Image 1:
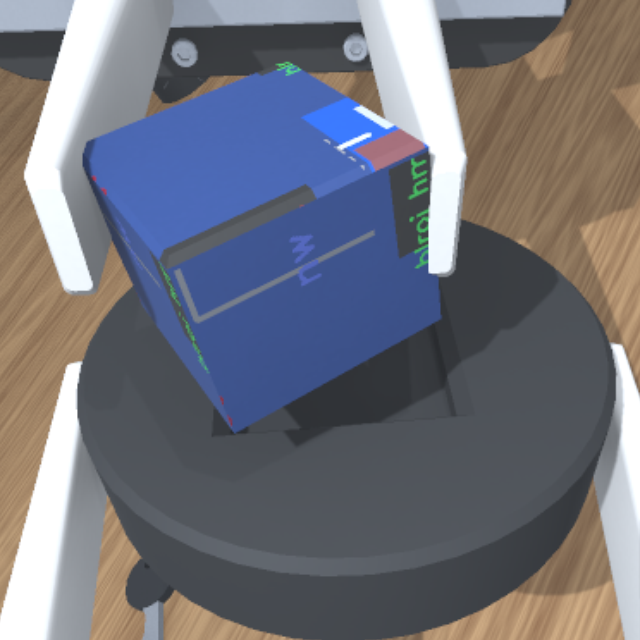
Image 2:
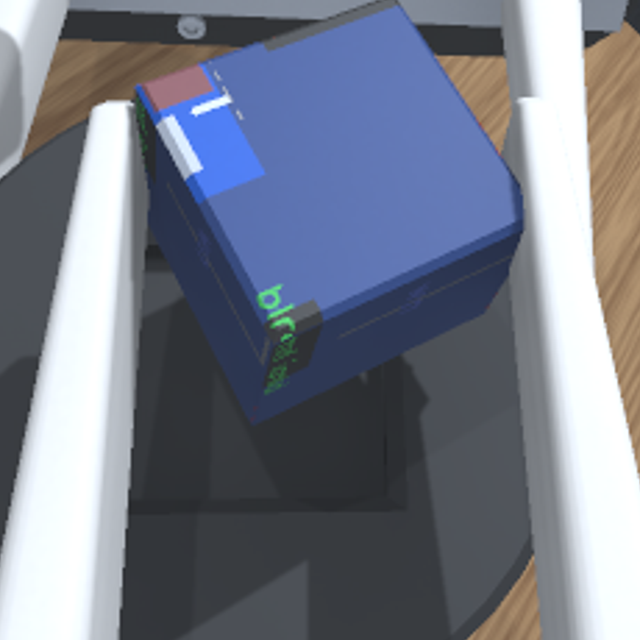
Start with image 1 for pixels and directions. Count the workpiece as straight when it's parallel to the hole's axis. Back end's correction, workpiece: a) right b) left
a
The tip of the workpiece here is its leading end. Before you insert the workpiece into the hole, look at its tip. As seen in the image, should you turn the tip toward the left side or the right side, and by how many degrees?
The left side, 6 degrees
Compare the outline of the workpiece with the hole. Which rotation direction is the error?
Counterclockwise
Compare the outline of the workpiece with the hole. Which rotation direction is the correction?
Clockwise
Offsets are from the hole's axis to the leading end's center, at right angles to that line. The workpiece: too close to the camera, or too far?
Too close
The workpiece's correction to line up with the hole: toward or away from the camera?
Away
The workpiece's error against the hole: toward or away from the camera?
Toward
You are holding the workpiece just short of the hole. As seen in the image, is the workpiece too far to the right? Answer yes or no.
No
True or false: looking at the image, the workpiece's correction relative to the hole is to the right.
True
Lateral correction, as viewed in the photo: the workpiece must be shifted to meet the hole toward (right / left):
Right
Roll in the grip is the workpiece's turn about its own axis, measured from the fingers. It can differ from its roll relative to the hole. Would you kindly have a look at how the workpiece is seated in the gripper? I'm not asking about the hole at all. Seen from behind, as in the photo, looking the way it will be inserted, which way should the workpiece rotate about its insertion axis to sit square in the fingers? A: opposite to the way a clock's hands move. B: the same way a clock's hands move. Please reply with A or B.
B
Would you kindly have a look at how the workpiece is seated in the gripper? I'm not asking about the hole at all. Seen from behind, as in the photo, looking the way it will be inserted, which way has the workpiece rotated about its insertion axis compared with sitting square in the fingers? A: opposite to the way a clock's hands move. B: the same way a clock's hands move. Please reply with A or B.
A
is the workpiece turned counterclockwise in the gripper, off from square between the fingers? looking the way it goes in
yes
